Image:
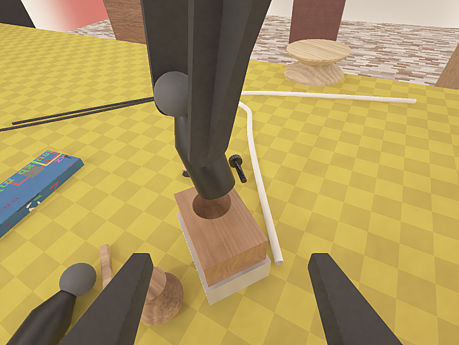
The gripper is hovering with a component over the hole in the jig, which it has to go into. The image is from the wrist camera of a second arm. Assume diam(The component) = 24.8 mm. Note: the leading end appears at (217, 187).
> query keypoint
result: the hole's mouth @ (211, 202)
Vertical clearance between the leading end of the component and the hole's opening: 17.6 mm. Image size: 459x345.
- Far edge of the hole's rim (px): (209, 188)
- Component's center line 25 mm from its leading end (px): (202, 153)
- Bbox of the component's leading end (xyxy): [199, 176, 234, 199]
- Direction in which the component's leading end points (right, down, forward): [0.32, 0.81, 0.50]
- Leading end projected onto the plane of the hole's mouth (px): (219, 204)
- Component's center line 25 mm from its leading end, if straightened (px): (213, 157)
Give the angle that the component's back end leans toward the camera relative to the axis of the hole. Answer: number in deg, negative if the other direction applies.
-15
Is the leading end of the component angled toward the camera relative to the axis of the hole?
Yes
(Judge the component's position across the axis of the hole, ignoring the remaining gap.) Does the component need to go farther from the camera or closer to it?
Farther from the camera, by 2.3 mm.
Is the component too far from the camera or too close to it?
Too close to the camera, by 2.3 mm.
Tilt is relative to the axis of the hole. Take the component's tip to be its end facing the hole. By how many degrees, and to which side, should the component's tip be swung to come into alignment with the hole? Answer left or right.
14 degrees, left
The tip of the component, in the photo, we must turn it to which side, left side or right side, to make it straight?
left
